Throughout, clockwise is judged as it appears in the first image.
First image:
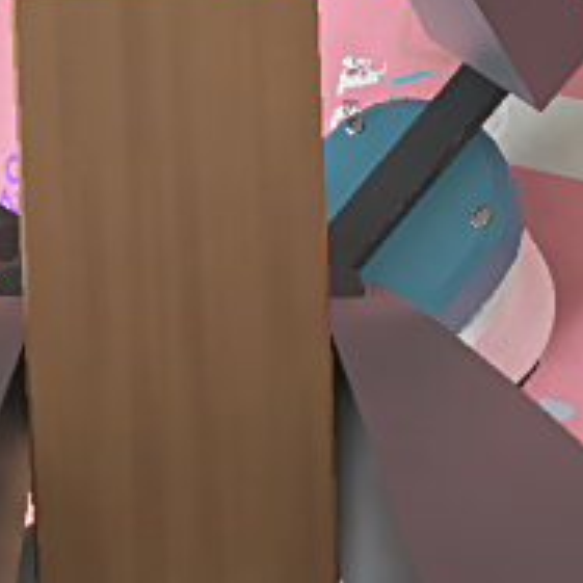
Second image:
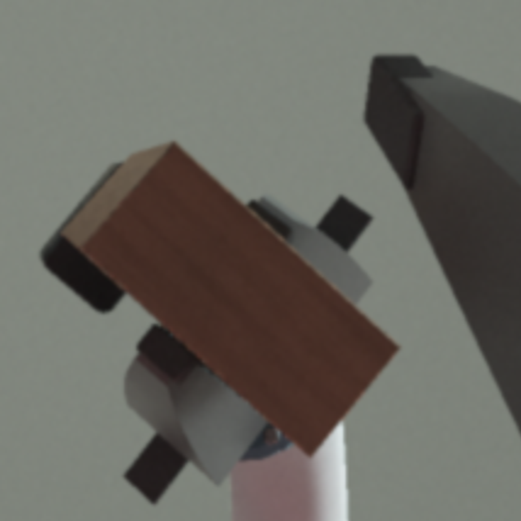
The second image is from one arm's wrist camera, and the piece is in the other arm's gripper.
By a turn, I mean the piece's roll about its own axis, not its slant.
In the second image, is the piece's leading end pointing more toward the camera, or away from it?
Toward
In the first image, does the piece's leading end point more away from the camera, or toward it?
Away
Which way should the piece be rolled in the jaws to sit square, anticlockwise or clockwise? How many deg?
2.5° clockwise
